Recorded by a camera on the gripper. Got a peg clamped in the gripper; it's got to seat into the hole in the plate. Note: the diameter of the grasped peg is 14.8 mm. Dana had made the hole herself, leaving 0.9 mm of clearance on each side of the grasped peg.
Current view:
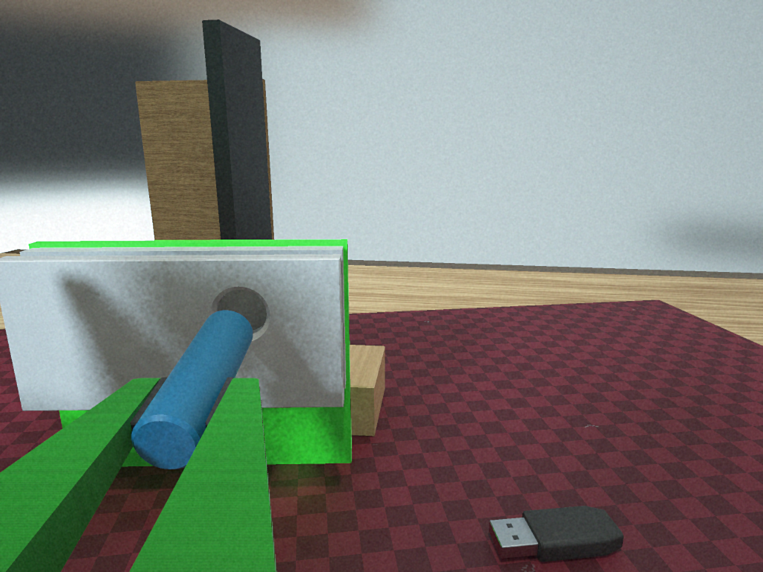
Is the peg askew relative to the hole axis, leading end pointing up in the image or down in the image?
Up
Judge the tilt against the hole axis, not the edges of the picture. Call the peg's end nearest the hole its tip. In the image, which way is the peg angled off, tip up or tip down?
Tip up
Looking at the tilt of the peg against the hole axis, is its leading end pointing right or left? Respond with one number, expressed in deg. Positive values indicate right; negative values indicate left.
1
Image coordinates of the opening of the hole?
(240, 315)
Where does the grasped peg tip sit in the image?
(229, 330)
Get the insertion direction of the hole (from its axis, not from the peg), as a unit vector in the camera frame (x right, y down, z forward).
[-0.02, -0.27, 0.96]
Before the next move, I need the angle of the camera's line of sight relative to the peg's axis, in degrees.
33
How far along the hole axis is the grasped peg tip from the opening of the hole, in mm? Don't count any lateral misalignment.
14.4 mm
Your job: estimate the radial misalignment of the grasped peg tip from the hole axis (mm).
0.2
